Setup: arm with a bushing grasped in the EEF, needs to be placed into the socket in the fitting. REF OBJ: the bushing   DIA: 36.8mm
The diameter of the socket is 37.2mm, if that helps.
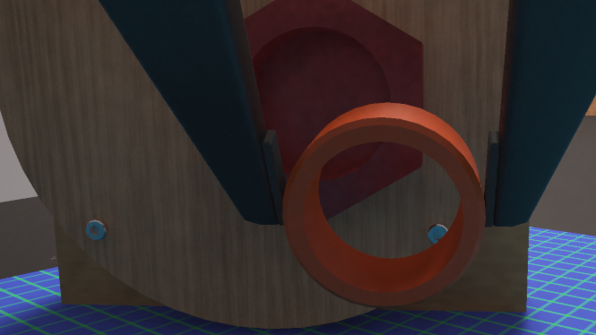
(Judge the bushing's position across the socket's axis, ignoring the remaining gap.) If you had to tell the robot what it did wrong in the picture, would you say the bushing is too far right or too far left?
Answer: I'd say it's too far right.
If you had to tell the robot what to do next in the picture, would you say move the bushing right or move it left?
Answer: I'd say move it left.
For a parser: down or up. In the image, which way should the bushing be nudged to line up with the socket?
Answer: up
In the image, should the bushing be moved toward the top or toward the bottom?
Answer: Top
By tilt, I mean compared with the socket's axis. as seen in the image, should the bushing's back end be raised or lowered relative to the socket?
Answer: it should be raised.
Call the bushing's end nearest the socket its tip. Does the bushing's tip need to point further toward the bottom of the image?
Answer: Yes
